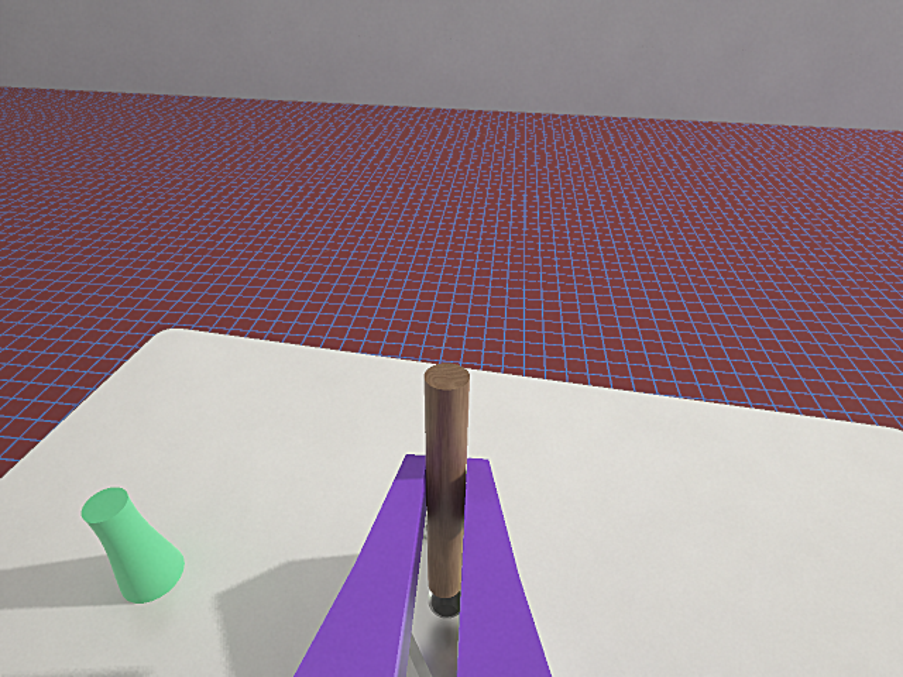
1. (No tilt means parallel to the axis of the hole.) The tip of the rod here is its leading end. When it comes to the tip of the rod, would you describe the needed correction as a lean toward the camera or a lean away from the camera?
Away
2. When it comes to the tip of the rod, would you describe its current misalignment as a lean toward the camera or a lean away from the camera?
Toward
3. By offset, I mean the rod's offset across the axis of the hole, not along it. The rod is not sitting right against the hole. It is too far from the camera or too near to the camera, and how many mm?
Too near to the camera, by 3 mm.
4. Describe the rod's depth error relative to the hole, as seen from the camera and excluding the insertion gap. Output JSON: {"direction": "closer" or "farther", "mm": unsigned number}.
{"direction": "closer", "mm": 3}
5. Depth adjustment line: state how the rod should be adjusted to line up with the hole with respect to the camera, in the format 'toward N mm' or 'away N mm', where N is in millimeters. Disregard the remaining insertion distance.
away 3 mm
